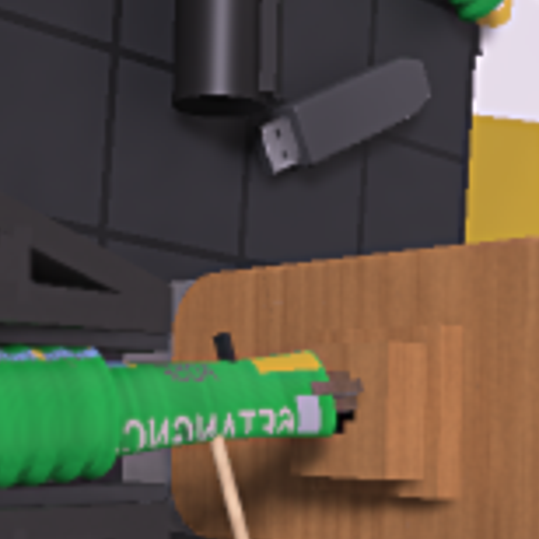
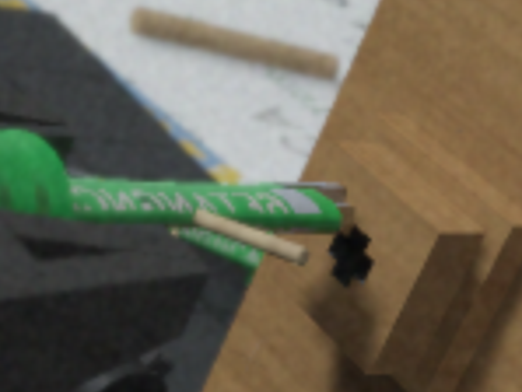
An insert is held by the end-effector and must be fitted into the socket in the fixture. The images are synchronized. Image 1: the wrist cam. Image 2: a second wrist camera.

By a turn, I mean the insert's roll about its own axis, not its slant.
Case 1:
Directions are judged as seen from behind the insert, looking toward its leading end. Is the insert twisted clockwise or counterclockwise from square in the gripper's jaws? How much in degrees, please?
Counterclockwise, 18 degrees
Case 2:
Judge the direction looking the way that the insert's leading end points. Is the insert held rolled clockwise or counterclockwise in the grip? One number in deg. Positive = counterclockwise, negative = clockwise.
18
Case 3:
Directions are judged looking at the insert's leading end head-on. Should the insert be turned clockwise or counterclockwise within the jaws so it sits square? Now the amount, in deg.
Counterclockwise, 18 degrees
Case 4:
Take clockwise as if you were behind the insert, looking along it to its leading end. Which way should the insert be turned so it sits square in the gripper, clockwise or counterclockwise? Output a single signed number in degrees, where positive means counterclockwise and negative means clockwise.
-18
